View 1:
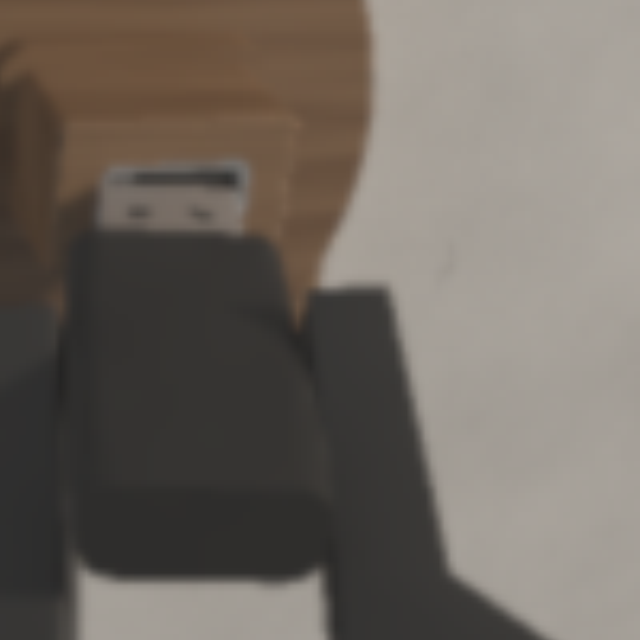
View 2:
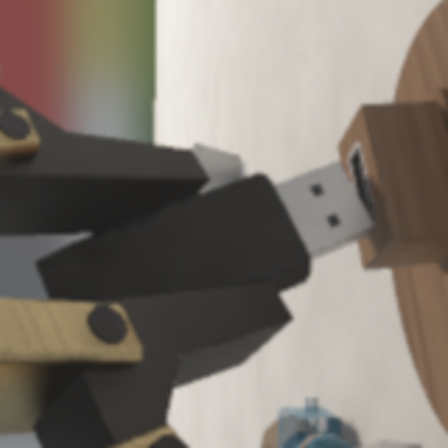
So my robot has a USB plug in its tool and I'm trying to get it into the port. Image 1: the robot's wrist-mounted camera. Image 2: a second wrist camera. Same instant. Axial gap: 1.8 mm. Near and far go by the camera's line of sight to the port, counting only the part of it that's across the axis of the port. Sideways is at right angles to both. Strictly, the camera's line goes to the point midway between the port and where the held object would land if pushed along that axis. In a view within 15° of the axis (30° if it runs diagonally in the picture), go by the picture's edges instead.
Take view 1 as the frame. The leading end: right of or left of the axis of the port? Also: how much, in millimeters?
Left, 1.2 mm
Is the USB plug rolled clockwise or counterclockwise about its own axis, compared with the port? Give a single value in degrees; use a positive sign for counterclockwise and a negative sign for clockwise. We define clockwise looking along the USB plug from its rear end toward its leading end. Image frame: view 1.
+2
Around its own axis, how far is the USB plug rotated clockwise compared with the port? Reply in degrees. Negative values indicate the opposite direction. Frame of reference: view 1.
-2
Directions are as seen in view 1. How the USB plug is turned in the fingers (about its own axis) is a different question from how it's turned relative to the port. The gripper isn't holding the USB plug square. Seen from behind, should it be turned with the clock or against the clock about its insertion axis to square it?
It should be turned against the clock.
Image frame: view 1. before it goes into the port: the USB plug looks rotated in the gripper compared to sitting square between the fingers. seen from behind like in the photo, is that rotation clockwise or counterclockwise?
clockwise
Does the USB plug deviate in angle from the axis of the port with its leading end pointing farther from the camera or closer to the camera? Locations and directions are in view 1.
Farther
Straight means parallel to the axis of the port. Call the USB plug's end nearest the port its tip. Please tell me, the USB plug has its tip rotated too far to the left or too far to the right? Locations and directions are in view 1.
Too far to the right.
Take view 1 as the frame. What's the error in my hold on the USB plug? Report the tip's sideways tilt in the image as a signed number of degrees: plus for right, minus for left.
13°
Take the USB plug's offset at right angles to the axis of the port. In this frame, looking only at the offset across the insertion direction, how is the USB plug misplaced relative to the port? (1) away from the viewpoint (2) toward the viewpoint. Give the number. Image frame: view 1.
2
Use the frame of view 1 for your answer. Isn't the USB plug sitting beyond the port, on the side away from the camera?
No
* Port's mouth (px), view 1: (174, 197)
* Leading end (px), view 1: (165, 207)
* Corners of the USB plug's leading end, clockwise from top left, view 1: (99, 181), (235, 187), (230, 232), (96, 227)
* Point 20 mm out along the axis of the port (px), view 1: (258, 304)
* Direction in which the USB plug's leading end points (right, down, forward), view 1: [-0.08, -0.32, 0.94]
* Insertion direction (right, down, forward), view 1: [-0.36, -0.33, 0.87]
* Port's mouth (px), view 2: (362, 189)
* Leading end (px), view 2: (353, 198)
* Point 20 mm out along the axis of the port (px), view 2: (236, 199)
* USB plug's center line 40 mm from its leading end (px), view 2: (108, 295)
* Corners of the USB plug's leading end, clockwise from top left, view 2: (339, 159), (376, 226), (367, 237), (331, 172)
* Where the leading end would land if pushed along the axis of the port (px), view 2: (364, 197)
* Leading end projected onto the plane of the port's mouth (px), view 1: (158, 198)
